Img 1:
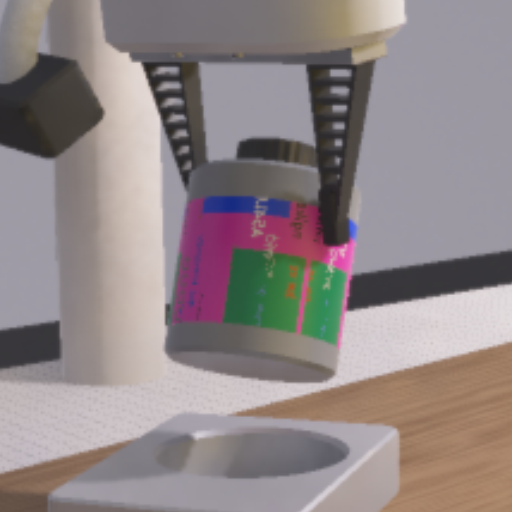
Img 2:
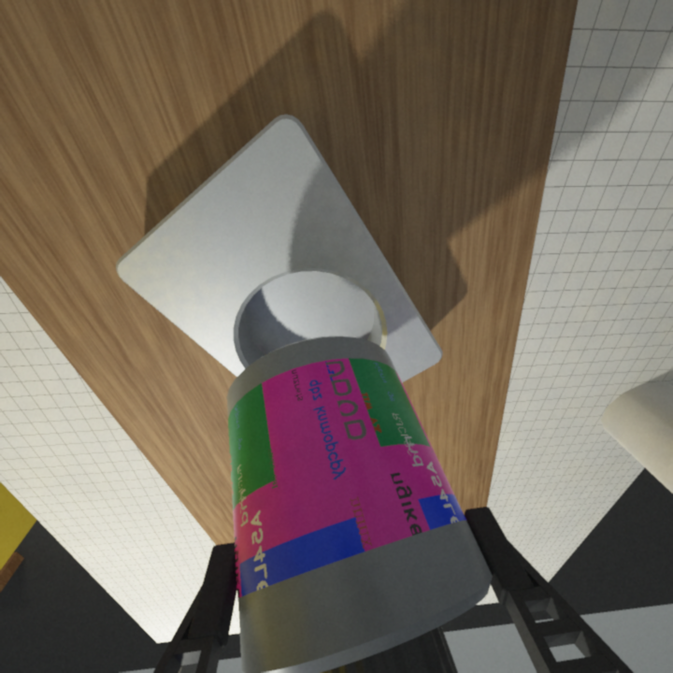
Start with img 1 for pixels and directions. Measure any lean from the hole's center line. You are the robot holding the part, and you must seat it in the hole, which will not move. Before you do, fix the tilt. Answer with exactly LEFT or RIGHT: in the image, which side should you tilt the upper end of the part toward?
LEFT
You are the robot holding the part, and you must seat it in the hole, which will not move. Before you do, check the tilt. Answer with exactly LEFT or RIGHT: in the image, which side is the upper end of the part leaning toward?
RIGHT
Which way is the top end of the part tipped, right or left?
It's tipped right.
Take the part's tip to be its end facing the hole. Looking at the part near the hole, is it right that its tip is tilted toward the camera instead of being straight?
Yes
